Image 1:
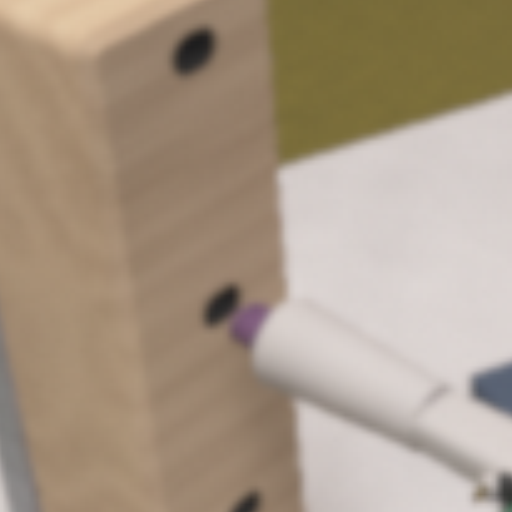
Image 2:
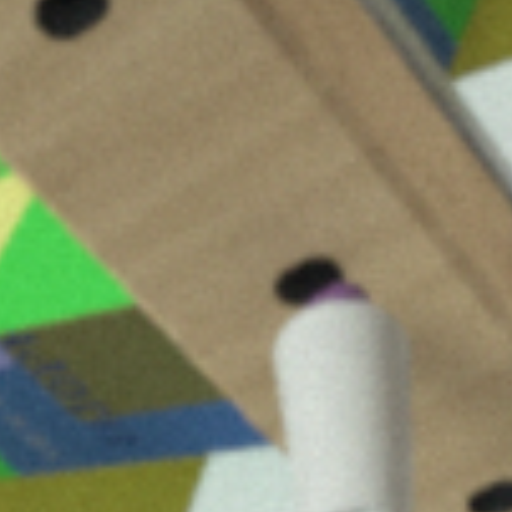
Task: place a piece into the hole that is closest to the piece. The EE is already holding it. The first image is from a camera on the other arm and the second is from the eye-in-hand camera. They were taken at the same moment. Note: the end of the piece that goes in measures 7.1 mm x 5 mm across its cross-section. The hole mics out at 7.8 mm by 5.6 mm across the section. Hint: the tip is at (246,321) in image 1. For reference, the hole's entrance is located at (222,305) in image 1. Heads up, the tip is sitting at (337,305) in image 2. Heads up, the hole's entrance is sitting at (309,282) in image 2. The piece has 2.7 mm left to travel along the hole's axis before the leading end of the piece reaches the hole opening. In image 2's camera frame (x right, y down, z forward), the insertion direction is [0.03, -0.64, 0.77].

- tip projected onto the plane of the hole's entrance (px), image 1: (232,314)
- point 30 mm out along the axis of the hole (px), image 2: (322,481)
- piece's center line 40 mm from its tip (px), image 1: (466,436)
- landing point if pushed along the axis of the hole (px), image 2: (336,289)

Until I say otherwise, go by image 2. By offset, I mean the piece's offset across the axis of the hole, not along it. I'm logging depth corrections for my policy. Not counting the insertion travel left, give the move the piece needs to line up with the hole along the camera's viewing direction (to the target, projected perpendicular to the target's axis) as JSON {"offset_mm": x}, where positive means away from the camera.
{"offset_mm": -1}

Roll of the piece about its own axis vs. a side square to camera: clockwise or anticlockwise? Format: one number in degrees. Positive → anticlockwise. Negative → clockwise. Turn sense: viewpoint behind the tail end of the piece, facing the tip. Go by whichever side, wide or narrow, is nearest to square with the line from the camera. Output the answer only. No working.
29
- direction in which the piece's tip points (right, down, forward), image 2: [0.03, -0.64, 0.77]
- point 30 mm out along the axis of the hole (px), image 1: (382,389)
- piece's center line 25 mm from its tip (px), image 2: (352,471)

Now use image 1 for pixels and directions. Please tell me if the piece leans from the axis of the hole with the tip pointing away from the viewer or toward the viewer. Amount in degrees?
0 degrees
